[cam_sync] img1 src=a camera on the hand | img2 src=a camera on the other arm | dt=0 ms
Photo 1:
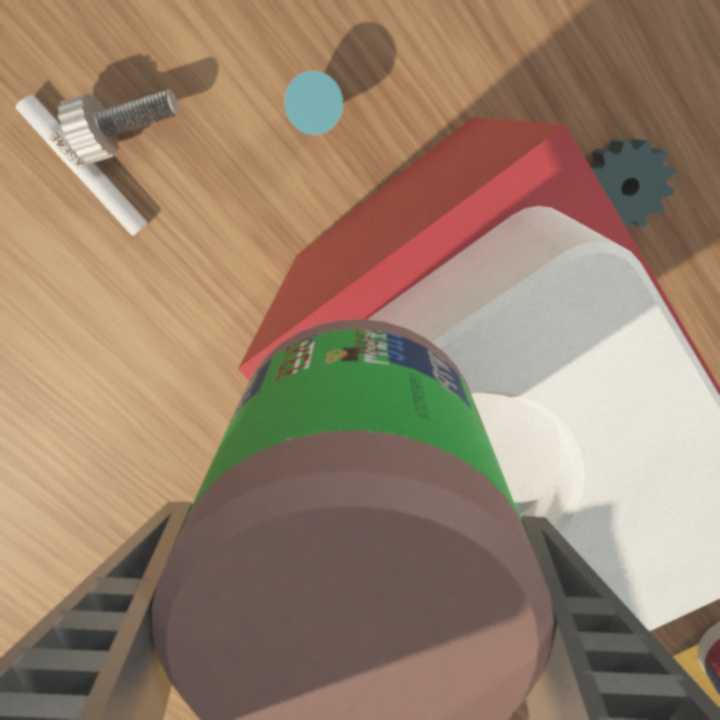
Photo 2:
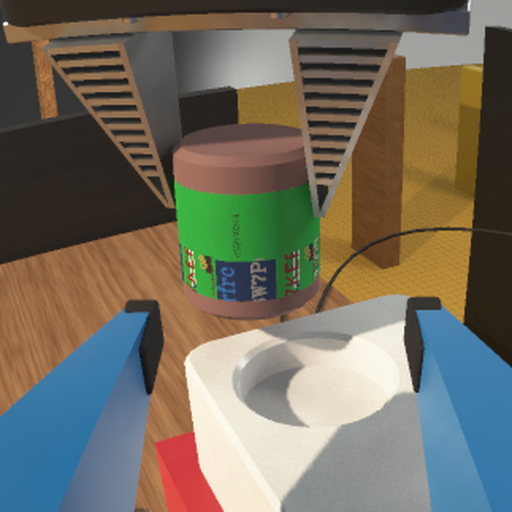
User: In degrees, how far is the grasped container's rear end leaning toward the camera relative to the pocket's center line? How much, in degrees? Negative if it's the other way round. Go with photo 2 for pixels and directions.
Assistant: -1
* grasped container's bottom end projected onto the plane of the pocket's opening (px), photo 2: (254, 326)
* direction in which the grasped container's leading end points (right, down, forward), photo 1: [0.01, -0.37, 0.93]
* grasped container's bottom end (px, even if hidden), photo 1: (357, 425)
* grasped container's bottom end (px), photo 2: (251, 291)
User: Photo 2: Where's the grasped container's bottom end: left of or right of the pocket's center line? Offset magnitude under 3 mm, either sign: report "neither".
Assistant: left
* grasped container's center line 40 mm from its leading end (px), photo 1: (352, 625)
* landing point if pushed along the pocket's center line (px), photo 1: (359, 392)
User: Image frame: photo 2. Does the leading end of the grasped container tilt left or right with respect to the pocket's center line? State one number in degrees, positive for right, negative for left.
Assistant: -1
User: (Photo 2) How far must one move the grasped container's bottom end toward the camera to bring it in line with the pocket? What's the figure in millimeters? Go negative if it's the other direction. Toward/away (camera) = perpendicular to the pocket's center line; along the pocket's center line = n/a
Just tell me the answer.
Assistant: 26
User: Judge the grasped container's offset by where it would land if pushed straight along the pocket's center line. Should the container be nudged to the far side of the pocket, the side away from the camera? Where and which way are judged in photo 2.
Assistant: No
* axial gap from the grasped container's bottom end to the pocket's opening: 12 mm
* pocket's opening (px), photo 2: (315, 374)
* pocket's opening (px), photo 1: (472, 488)
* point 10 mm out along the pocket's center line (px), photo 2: (315, 341)
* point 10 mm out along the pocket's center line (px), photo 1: (481, 522)
